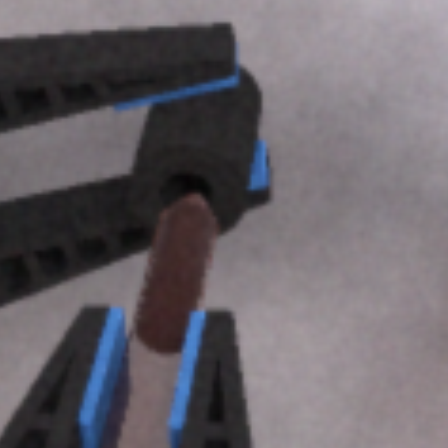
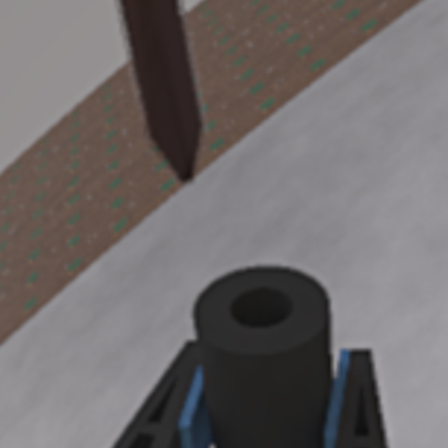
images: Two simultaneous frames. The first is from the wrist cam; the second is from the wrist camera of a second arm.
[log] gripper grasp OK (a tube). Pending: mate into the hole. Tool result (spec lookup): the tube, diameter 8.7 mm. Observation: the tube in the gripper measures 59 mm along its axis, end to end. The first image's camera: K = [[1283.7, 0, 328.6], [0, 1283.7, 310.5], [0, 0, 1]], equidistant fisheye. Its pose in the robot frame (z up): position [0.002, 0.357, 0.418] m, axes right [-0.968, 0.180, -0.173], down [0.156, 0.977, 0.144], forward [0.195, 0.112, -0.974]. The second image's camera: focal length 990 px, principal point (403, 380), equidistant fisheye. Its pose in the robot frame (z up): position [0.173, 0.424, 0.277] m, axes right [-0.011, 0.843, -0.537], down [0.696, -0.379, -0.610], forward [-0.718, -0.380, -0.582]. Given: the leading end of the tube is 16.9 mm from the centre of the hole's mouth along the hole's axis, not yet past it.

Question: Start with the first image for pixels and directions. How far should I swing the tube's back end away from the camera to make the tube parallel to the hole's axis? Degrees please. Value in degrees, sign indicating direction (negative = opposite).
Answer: 5
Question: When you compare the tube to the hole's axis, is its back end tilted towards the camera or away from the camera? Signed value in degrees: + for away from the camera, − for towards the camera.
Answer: -5
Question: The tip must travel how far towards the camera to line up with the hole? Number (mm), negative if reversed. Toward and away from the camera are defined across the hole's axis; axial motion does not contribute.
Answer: -12.4
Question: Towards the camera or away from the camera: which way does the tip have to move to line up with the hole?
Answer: Away
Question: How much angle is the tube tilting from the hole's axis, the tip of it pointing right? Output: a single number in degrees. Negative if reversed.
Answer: 1
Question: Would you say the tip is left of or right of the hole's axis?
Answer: Right
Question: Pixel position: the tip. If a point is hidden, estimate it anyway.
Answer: (195, 199)
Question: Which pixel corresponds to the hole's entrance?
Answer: (187, 194)
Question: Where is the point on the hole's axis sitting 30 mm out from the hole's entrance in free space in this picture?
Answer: (161, 314)
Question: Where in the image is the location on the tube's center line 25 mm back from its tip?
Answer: (172, 295)
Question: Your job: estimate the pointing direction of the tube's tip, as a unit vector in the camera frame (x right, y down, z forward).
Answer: [0.04, -0.59, 0.81]
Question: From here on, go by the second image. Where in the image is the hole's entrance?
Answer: (261, 307)
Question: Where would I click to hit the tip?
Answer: (187, 182)
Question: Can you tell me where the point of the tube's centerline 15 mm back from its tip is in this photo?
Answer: (166, 87)
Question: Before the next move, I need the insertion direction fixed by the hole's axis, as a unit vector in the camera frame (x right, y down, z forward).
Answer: [-0.02, 0.72, 0.70]
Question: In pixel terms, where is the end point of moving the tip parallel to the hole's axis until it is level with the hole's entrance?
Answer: (199, 276)
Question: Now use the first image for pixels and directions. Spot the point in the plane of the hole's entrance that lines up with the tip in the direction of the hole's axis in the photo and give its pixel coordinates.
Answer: (208, 137)
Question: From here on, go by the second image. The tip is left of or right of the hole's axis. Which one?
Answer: Left
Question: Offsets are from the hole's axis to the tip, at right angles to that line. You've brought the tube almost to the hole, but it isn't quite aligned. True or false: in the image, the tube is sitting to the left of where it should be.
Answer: True
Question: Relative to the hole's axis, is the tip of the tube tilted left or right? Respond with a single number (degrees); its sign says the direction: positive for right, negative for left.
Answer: 5
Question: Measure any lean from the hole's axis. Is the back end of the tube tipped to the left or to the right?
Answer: left
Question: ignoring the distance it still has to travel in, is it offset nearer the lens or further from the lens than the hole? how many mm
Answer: further from the lens, 9.1 mm
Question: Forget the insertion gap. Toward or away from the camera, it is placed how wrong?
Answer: Too far away from the camera
